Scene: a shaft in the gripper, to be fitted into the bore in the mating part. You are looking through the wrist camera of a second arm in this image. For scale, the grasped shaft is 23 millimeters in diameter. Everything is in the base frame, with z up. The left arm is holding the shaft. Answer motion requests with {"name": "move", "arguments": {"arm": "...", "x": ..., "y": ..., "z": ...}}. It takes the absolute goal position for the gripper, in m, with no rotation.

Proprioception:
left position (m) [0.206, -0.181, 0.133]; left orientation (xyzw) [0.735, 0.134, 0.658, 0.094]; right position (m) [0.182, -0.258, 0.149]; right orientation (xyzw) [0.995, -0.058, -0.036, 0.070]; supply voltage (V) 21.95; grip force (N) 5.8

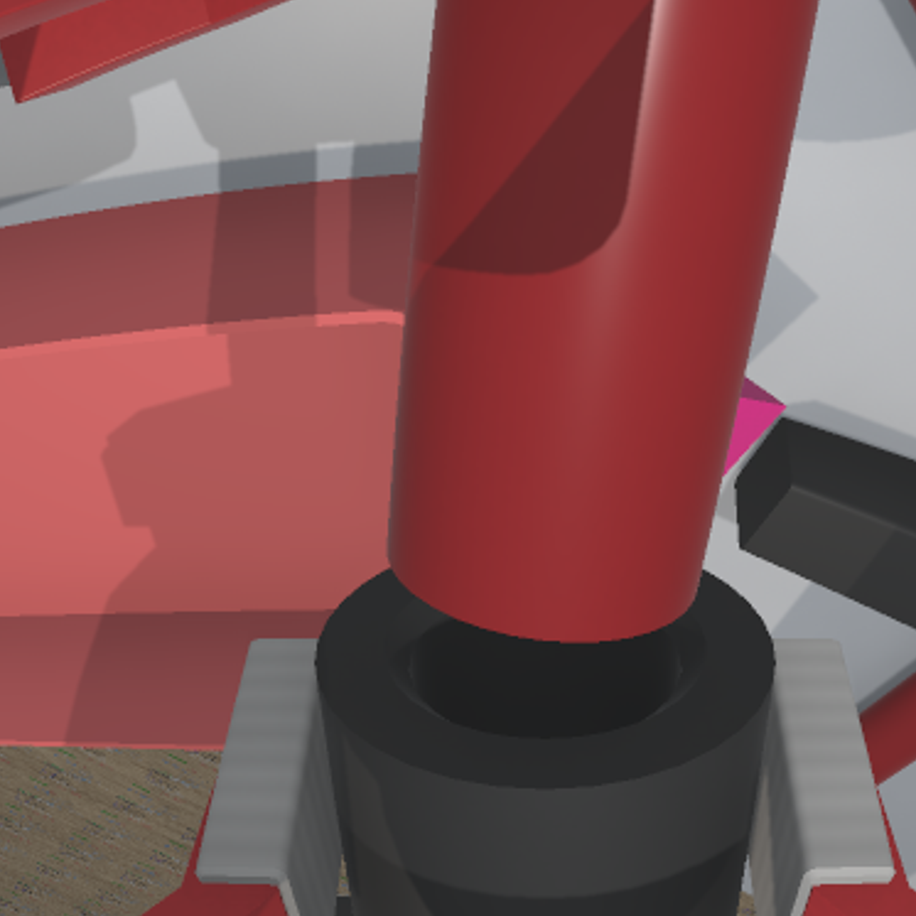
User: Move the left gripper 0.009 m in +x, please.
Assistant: {"name": "move", "arguments": {"arm": "left", "x": 0.215, "y": -0.181, "z": 0.133}}
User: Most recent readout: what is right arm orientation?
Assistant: [0.995, -0.058, -0.036, 0.070]
